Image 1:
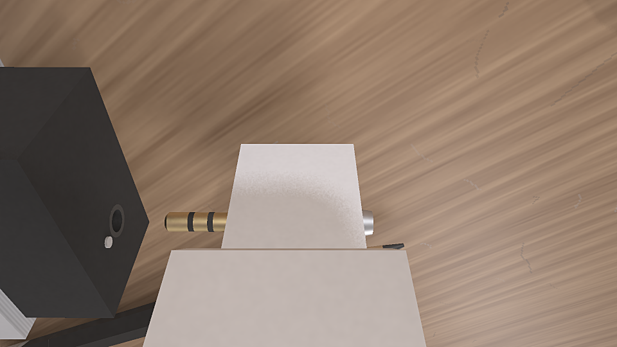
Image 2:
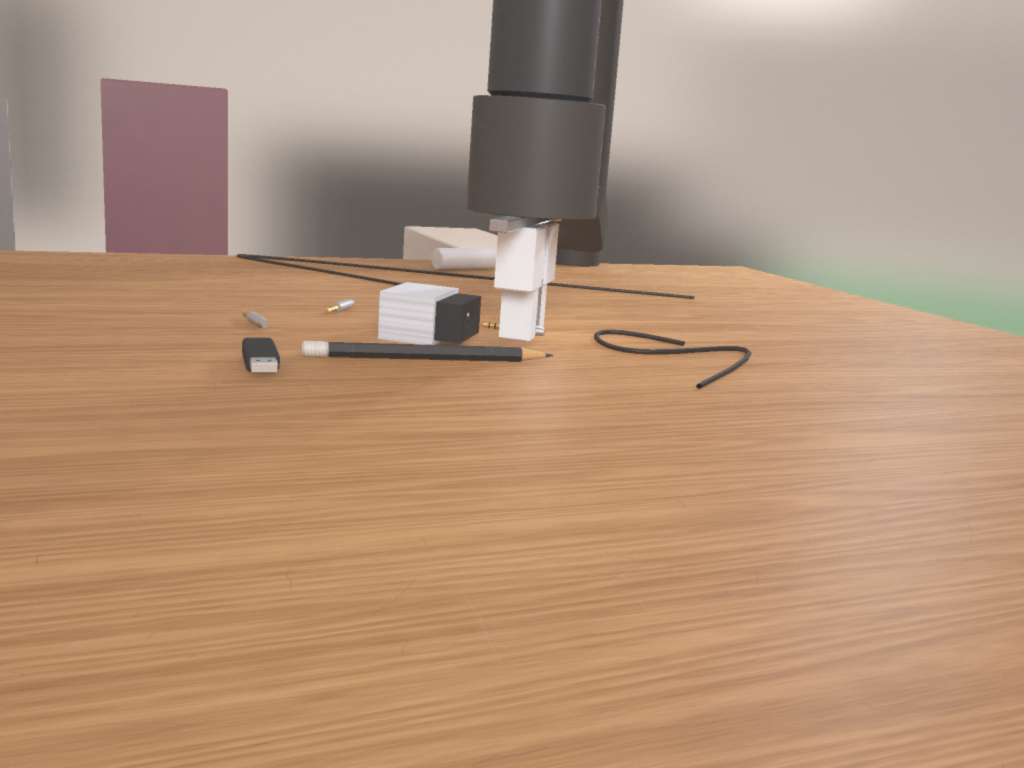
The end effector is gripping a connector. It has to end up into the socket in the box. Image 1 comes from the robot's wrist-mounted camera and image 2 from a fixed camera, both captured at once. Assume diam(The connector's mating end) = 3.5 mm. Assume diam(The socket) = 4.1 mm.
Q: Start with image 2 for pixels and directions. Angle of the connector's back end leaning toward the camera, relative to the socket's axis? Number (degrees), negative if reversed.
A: 0
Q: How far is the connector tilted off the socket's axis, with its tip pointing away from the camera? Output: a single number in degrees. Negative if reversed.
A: 0
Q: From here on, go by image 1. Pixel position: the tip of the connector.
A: (166, 221)
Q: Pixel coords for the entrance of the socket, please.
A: (116, 220)
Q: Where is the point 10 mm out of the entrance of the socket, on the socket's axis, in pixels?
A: (172, 220)
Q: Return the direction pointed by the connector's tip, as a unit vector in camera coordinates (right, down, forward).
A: [-1.00, -0.01, 0.00]
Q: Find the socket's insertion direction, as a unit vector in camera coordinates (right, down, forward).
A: [-1.00, 0.00, 0.00]
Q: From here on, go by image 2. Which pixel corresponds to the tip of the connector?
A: (482, 324)
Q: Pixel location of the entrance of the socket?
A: (467, 322)
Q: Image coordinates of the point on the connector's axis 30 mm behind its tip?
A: (532, 330)
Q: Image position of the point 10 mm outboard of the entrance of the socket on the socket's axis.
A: (483, 324)
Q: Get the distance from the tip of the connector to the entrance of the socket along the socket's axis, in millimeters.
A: 9.1 mm
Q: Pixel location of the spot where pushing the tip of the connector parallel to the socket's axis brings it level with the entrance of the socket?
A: (467, 322)
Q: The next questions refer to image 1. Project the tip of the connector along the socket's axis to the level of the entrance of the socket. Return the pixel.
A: (116, 221)
